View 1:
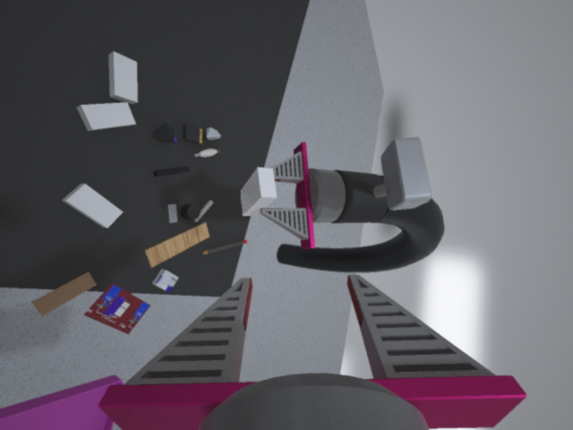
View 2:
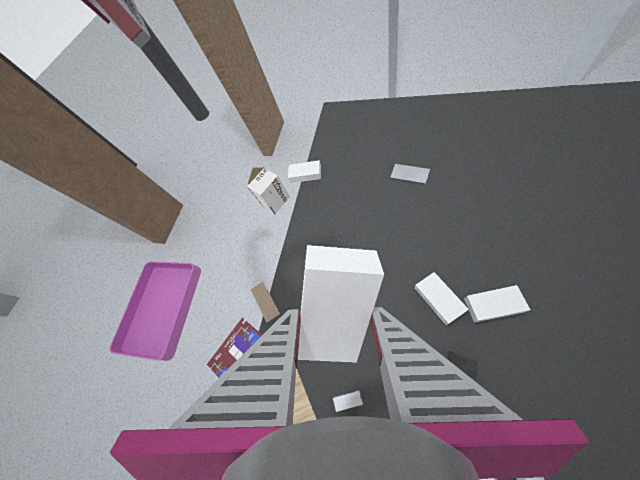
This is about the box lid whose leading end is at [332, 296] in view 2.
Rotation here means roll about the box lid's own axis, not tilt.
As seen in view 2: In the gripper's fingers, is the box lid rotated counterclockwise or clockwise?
clockwise
